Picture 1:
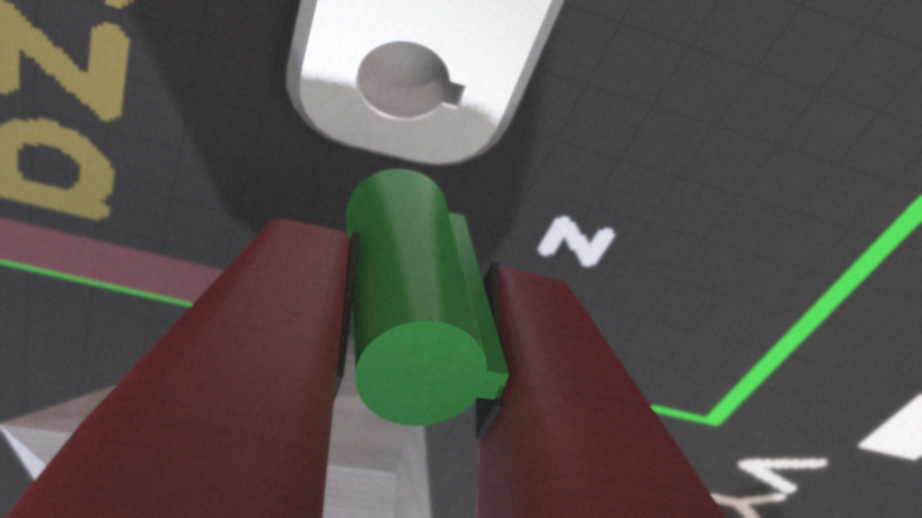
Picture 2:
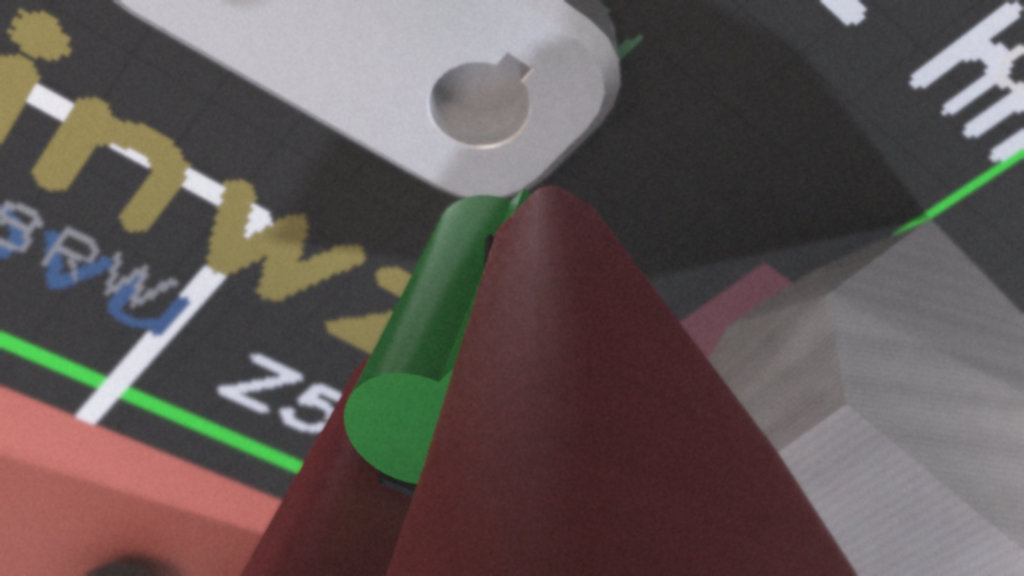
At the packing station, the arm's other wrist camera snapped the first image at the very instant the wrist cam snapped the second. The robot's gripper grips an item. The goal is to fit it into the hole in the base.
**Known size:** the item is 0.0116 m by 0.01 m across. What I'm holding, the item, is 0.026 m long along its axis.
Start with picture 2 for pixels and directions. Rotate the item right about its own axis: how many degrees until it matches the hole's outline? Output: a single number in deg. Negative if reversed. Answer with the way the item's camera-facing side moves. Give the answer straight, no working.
0.2
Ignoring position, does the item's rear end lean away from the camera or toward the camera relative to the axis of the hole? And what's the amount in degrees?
Toward, 11.8 degrees
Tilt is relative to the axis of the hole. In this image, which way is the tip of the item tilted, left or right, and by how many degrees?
Right, 11.1 degrees
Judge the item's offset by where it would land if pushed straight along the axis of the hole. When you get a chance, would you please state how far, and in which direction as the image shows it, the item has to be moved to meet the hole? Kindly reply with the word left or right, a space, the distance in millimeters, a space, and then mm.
left 2 mm
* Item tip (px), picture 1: (397, 214)
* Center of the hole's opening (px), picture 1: (403, 81)
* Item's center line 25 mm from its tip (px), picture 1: (420, 368)
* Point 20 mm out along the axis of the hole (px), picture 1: (393, 197)
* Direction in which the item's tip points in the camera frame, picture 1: [-0.13, -0.51, 0.85]
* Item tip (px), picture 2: (489, 244)
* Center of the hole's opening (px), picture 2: (479, 106)
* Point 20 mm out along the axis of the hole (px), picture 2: (473, 236)
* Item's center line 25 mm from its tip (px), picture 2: (416, 423)
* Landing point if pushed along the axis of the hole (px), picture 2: (493, 108)
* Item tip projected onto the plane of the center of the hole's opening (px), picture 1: (406, 92)
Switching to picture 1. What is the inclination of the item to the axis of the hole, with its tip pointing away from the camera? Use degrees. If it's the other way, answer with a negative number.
15.0
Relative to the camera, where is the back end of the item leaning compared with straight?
Toward the camera
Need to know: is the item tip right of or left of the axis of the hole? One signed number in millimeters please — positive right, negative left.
0
